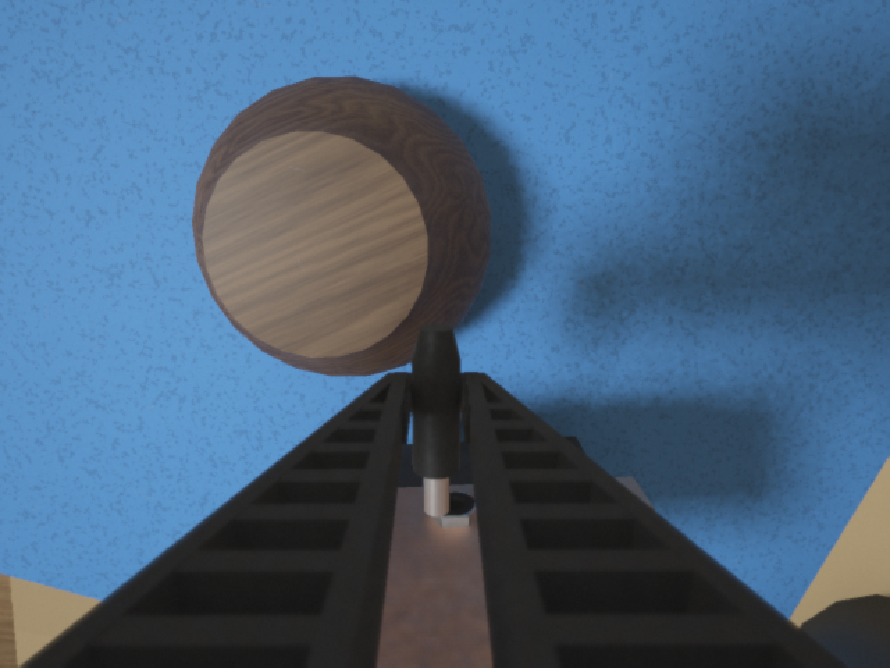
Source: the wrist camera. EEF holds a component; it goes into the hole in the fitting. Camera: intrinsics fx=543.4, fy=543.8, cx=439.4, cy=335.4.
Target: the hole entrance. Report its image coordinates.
[454, 503]
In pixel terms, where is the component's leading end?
[436, 512]
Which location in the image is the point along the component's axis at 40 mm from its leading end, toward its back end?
[436, 337]
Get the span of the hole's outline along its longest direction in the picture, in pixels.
23 px
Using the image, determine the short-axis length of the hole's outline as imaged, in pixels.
13 px
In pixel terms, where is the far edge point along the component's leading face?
[436, 507]
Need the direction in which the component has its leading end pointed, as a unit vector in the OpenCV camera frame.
[0.00, 0.97, 0.26]
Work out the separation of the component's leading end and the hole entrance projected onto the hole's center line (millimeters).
8 mm
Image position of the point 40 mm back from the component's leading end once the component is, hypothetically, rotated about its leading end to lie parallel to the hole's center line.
[426, 337]
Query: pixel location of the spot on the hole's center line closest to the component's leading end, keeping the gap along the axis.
[452, 476]
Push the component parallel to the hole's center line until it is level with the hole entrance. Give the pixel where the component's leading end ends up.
[438, 542]
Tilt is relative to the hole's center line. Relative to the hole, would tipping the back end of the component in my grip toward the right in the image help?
No
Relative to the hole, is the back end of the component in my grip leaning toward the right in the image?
Yes
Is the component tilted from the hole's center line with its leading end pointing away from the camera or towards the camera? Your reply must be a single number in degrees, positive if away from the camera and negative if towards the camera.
0
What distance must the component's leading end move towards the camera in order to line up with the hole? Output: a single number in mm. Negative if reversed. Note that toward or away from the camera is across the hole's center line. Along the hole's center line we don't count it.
-15
